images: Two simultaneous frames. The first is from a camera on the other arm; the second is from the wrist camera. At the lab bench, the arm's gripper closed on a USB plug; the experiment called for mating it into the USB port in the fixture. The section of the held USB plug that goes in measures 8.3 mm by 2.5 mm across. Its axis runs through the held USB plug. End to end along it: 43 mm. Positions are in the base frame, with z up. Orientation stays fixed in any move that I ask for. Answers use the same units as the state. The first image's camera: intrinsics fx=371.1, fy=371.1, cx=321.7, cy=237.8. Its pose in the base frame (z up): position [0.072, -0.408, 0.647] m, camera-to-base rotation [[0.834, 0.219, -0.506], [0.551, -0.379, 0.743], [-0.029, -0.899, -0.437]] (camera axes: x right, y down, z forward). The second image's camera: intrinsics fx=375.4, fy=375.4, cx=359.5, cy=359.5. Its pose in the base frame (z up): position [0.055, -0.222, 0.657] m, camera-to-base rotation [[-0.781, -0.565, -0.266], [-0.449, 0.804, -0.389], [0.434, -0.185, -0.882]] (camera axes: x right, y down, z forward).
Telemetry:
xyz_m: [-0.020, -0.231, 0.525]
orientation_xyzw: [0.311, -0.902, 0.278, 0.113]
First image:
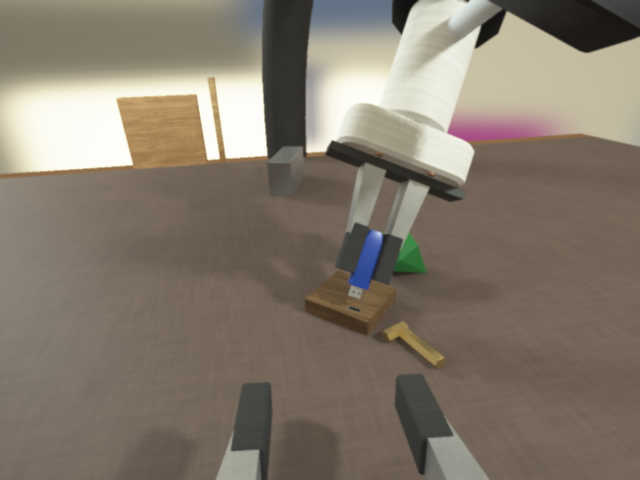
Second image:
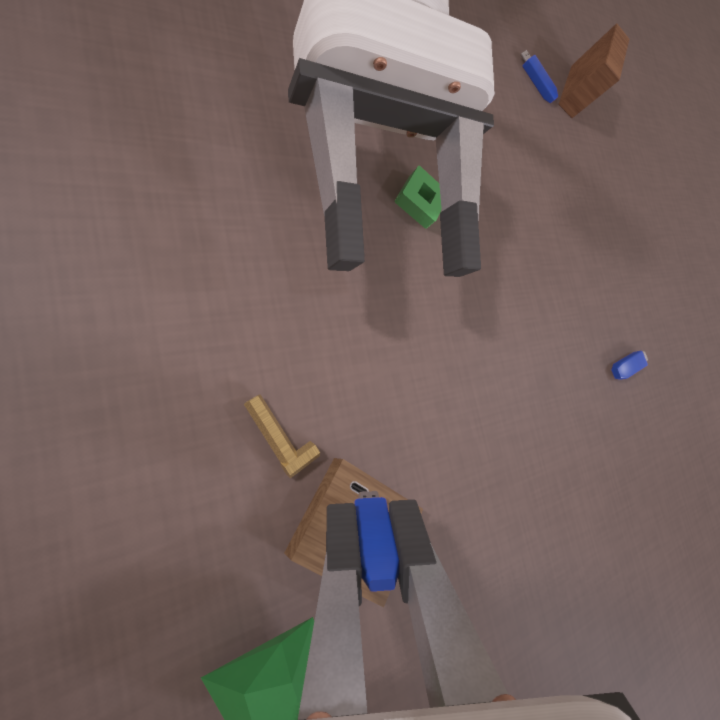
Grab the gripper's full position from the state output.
[-0.020, -0.231, 0.525]

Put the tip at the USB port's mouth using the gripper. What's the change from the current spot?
[0.000, -0.001, -0.008]
